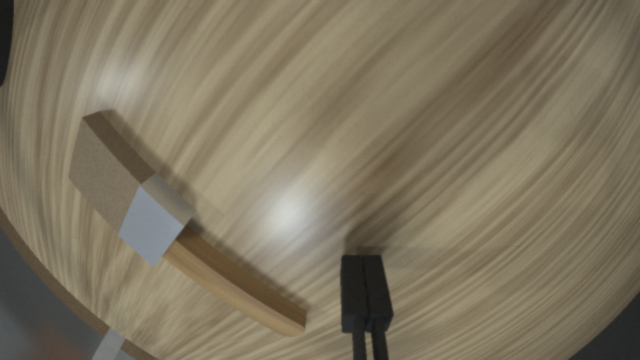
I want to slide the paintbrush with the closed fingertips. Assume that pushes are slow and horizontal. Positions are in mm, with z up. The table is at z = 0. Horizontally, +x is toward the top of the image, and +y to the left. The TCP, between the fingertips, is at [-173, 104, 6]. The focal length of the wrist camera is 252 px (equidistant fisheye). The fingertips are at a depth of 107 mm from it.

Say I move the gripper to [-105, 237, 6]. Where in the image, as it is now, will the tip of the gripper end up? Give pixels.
[82, 125]

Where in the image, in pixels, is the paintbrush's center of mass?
[164, 233]

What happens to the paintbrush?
It slides, and turns counterclockwise by about 10° (seen from above).
